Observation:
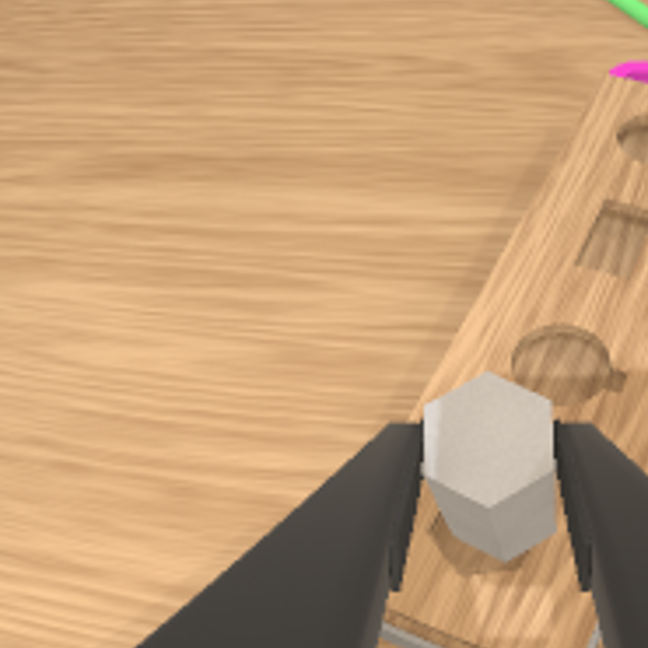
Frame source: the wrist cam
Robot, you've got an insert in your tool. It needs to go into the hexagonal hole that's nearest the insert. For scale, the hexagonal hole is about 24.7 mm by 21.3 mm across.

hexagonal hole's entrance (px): [486, 522]
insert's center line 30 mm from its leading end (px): [492, 457]
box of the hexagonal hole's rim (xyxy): [431, 476, 541, 571]
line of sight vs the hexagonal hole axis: 22.1 deg
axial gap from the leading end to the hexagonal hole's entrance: 11.1 mm
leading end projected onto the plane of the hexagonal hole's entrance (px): [505, 527]
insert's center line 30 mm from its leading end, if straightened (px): [500, 438]

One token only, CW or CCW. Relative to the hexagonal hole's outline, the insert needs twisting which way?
CW

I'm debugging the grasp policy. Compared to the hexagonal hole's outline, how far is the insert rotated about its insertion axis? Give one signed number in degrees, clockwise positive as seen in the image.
-23.7°

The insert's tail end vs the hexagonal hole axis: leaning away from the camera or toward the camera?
toward
